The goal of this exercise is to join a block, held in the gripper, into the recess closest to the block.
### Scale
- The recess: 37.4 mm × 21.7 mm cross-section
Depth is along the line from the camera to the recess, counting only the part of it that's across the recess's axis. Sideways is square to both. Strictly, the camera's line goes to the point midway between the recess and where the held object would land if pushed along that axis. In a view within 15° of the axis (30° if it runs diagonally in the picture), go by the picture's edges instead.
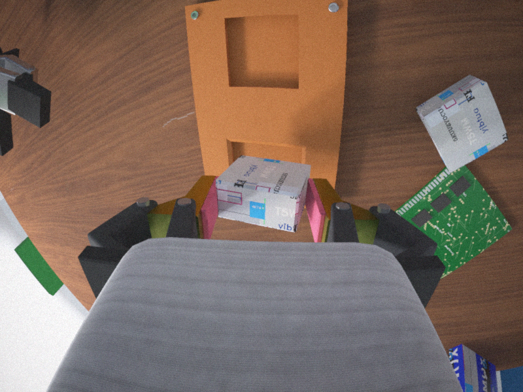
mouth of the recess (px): (265, 164)
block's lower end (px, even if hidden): (274, 175)
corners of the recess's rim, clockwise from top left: (230, 142), (301, 149), (299, 187), (233, 178)
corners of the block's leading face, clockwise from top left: (243, 156), (308, 165), (305, 195), (244, 185)
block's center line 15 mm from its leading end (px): (265, 190)
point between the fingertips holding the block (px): (263, 190)
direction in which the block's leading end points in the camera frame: [0.31, -0.48, 0.82]
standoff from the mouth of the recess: 12 mm
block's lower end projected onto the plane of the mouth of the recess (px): (281, 164)
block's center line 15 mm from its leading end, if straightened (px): (265, 192)
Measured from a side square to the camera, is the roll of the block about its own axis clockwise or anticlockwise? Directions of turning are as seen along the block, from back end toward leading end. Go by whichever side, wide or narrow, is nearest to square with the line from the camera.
anticlockwise
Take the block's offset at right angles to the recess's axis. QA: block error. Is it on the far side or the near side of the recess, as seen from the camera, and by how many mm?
Near side, 5 mm
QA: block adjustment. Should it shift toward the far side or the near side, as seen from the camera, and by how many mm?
Far side, 5 mm
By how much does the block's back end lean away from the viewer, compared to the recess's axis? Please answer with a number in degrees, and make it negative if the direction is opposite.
-5
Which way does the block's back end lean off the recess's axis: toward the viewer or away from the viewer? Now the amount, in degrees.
toward, 5°
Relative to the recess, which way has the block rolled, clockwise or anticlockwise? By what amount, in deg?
clockwise, 2°
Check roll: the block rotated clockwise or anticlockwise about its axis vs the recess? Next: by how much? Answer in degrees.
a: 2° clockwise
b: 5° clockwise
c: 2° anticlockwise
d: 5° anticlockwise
a
